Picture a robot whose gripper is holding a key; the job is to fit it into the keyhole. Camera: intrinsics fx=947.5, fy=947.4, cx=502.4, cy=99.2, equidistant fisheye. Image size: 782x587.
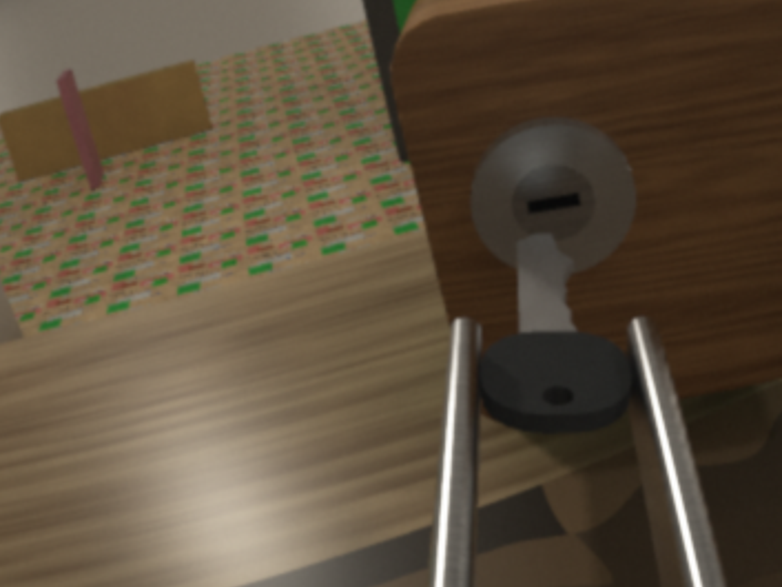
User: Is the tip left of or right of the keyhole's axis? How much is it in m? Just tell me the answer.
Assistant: Left, 0.0024 m

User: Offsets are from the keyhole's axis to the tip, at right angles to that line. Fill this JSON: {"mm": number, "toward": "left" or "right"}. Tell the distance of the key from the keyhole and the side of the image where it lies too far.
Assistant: {"mm": 2.4, "toward": "left"}

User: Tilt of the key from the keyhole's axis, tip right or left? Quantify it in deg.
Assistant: 0°

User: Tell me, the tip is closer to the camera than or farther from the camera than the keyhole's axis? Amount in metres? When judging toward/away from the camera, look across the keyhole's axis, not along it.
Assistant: Farther, 0.0015 m

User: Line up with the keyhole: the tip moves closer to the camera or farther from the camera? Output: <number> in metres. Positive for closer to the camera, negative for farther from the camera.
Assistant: 0.0015

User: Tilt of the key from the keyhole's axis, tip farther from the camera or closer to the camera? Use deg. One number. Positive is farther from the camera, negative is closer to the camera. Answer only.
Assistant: 0

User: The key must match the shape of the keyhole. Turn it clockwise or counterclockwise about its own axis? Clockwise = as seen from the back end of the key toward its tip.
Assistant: Counterclockwise

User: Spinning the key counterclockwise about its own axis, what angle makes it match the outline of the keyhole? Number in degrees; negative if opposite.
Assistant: 11
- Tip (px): [543, 239]
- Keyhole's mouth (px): [553, 203]
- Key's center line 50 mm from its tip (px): [558, 421]
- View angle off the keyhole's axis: 24°
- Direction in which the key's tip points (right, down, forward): [0.00, -0.31, 0.95]
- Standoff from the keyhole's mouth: 0.0106 m
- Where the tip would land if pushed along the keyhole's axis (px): [540, 212]
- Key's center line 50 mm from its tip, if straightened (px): [558, 421]
